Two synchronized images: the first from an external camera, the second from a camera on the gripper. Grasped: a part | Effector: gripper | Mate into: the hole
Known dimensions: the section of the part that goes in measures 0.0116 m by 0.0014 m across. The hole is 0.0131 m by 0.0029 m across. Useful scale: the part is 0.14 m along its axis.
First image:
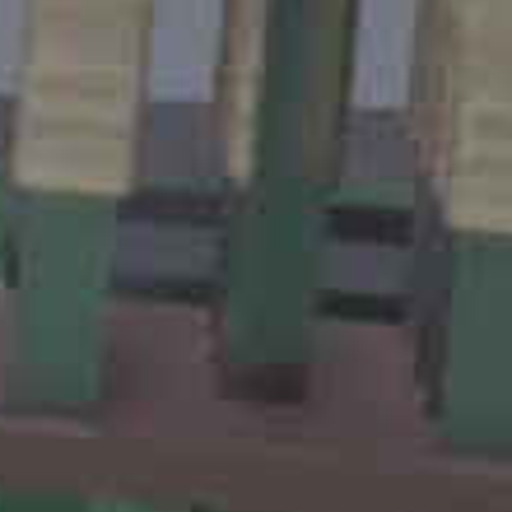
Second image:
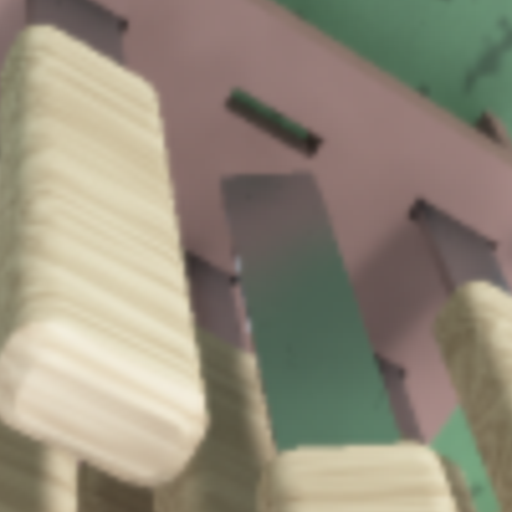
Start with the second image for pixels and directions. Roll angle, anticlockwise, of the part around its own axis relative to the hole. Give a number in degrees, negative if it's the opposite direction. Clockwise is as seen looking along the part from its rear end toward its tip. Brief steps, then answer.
Across its tip, its midline runs from [219, 178] to [312, 174]
Matched to the hole, that would run from [226, 153] to [304, 199]
So it's rolled about 31° anticlockwise
Answer: +31
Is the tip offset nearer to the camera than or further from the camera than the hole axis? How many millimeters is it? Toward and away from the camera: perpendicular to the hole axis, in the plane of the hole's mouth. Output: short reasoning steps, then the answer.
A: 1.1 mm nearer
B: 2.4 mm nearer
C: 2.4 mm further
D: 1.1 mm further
The second image: tip at [266, 176], hole at [273, 123]
The first image: tip at [271, 363], hole at [266, 436]
Let g be the gap along the axis, d the offset away from the second image's camera, and s the offset to the right in the second image
s ≈ -2.7 mm
In the second image it looks 5.3 mm out along the axis: 0.35 g + 0.94 d + 0.02 s = 5.3
In the first image it looks 9.3 mm out along the axis: 0.97 g + 0.14 d - 0.18 s = 9.3
Solving: g = 8.7 mm, d = 2.4 mm
Answer: C
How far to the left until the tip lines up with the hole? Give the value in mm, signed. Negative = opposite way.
-2.7
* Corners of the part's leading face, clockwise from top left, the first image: [233, 364], [306, 361], [309, 362], [236, 365]
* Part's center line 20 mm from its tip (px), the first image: [286, 210]
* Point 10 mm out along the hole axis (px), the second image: [282, 154]
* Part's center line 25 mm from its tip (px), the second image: [289, 264]
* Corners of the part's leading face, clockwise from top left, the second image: [219, 175], [312, 171], [312, 177], [219, 181]
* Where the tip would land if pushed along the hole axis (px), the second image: [258, 149]
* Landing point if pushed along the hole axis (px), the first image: [265, 430]
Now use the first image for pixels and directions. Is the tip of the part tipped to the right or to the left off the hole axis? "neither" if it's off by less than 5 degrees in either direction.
neither
